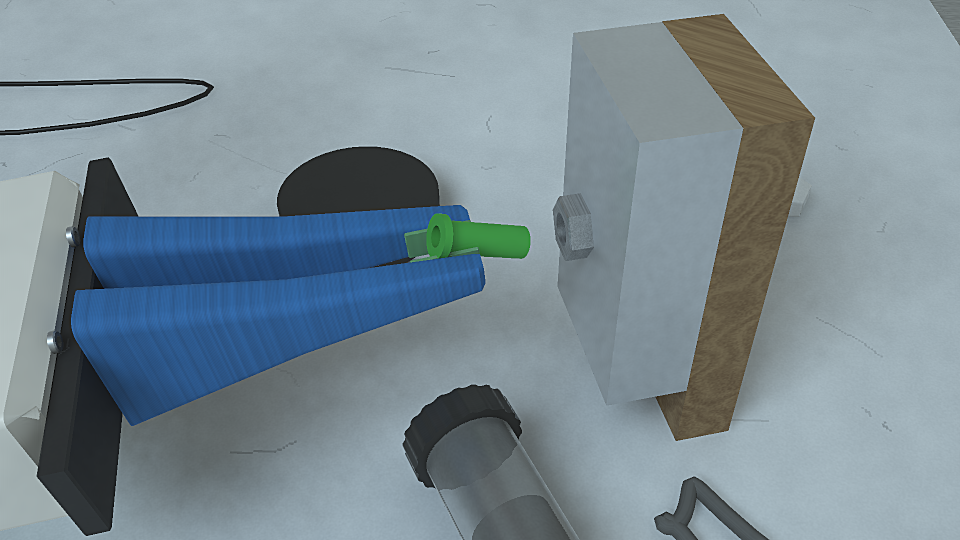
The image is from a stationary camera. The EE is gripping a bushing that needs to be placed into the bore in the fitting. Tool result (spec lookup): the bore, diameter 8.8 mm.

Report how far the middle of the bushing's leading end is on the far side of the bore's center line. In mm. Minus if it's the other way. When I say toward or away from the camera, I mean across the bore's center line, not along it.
-6
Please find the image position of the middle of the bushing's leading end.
(522, 242)
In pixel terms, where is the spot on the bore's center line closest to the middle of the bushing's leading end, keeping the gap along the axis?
(516, 236)
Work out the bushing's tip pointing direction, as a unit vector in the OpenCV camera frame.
[0.89, 0.04, 0.45]
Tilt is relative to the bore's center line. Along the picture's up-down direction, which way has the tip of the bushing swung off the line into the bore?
Downward
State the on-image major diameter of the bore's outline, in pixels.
34 px
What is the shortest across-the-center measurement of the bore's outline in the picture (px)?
8 px
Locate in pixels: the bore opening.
(561, 229)
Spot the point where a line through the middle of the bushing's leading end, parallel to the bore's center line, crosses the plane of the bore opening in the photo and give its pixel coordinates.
(567, 235)
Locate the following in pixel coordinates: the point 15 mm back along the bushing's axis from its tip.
(468, 238)
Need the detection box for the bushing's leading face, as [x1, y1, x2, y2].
[514, 225, 530, 258]
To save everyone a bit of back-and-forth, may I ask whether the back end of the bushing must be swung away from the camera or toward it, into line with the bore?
Away
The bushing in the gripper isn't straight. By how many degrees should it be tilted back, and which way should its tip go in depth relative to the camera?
18°, tip toward the camera
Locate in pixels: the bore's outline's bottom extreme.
(563, 246)
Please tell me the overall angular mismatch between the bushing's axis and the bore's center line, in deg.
21 deg
